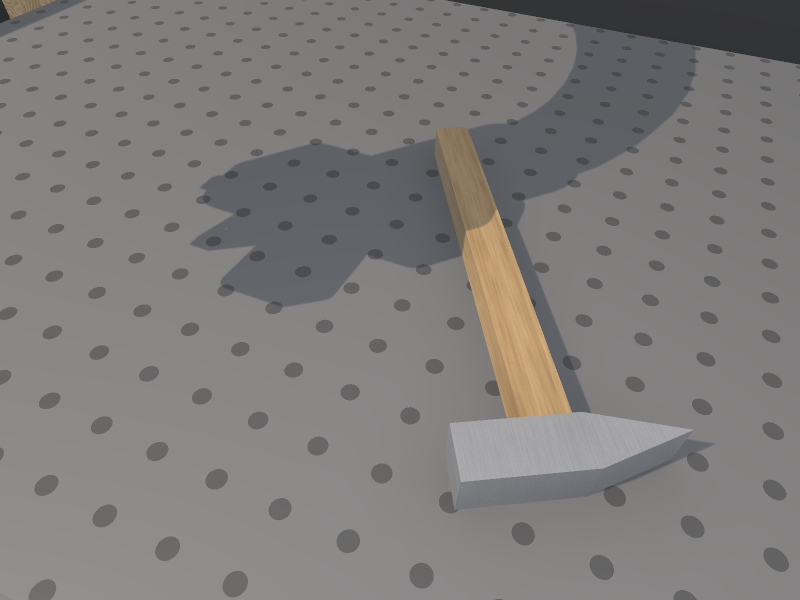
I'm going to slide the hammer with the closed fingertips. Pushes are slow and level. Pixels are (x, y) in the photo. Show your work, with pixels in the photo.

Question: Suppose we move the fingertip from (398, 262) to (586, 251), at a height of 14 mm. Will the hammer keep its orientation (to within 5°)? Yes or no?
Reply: Center of mass: (535, 419)
Looking along the push, its line passes 90 mm left of the center of mass.
Pushing on the left turns it clockwise.
Answer: No
